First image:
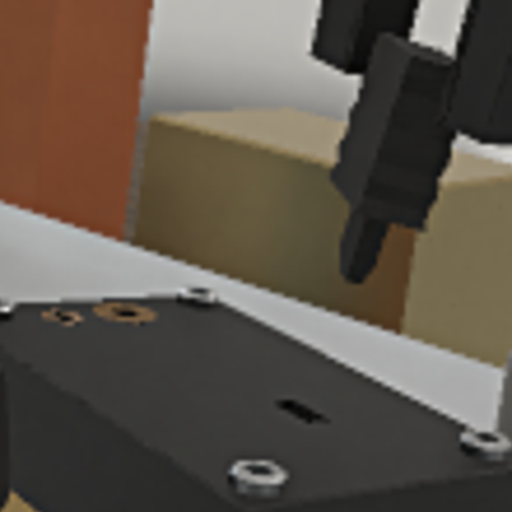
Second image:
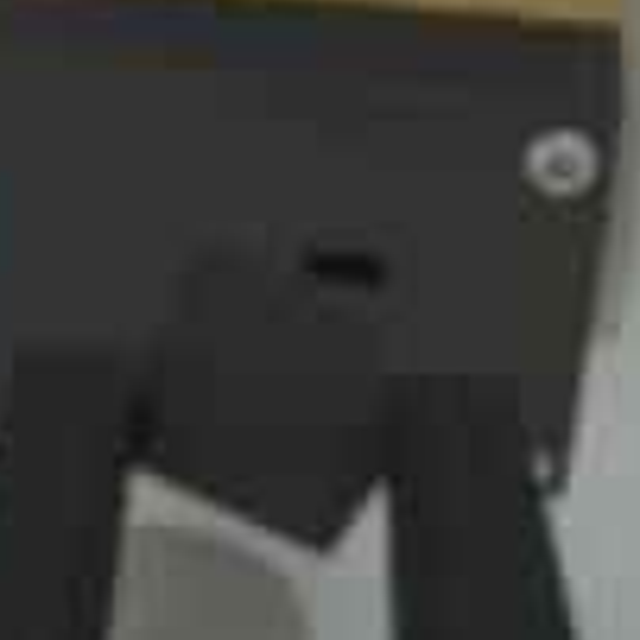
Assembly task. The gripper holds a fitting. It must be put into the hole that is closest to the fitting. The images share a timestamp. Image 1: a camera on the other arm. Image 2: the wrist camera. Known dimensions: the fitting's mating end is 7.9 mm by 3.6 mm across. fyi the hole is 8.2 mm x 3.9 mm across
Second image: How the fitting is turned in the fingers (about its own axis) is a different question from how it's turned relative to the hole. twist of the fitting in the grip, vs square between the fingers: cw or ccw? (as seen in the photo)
cw

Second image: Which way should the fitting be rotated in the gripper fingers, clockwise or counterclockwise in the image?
Counterclockwise

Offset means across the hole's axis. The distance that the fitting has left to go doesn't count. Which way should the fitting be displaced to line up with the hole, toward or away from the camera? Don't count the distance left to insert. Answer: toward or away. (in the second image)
away

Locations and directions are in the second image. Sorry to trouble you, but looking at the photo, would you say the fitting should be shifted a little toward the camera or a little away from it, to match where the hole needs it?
away

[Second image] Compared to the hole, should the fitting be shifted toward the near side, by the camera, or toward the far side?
Toward the far side, 9.3 mm.

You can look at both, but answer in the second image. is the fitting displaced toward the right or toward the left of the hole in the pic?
toward the left

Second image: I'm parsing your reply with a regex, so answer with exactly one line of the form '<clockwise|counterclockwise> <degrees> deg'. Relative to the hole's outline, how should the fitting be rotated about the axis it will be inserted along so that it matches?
counterclockwise 26 deg

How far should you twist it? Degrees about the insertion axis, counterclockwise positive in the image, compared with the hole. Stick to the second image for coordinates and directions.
+26

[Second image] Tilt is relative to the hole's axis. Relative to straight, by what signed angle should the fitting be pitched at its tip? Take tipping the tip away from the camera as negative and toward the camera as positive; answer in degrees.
+8°

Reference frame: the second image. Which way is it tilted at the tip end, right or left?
left

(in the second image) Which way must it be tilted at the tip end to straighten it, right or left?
right
